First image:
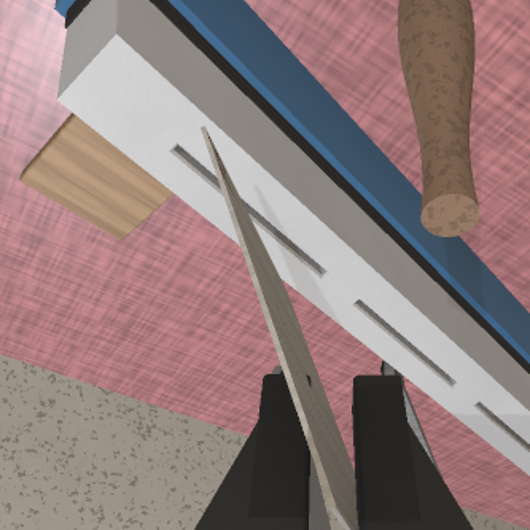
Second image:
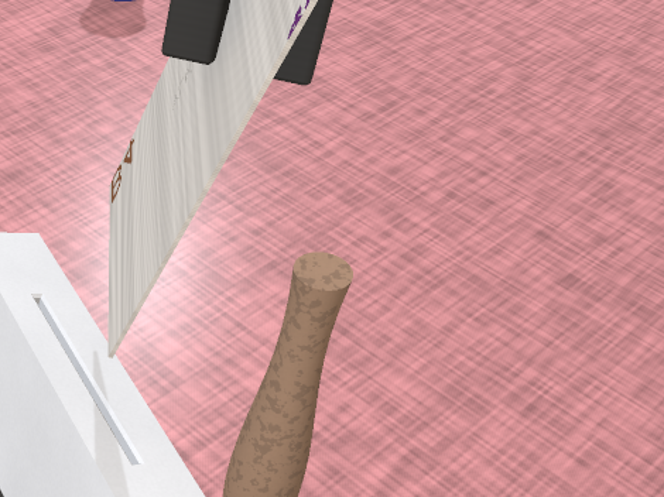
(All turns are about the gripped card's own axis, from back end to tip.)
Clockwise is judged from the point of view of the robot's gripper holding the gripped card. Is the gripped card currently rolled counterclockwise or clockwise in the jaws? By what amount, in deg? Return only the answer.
16° counterclockwise
